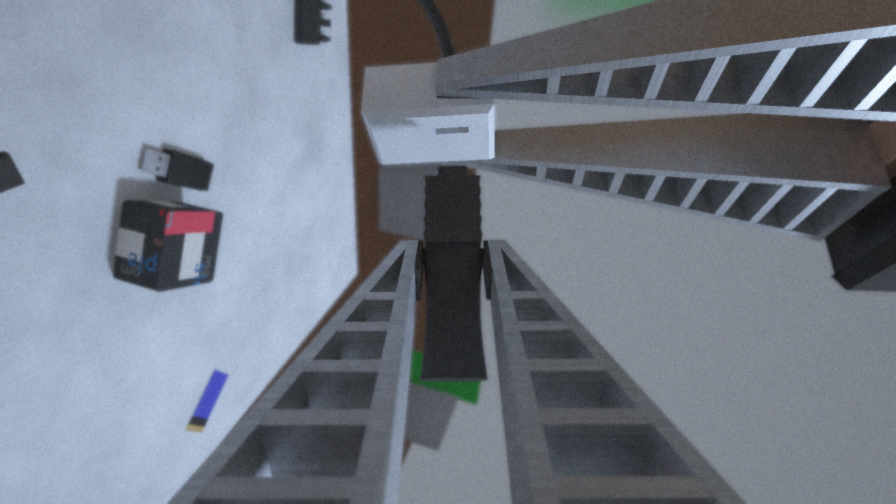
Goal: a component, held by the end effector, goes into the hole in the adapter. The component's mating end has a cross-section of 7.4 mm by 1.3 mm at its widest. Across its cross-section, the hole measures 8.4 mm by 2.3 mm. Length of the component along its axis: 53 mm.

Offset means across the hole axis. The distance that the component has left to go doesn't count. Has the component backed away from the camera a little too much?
Yes
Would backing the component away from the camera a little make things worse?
Yes
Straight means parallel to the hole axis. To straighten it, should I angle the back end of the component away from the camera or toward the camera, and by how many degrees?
Toward the camera, 2.5 degrees
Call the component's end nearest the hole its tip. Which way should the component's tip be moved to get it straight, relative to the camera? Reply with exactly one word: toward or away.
away
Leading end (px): (452, 166)
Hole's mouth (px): (451, 130)
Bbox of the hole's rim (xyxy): [434, 126, 468, 134]
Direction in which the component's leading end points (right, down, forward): [0.00, -0.92, 0.39]
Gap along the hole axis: 8.1 mm
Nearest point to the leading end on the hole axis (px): (452, 157)
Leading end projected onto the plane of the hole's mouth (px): (452, 140)
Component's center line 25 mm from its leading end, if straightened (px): (453, 256)
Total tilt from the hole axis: 2.5 degrees
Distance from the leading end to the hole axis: 4.1 mm
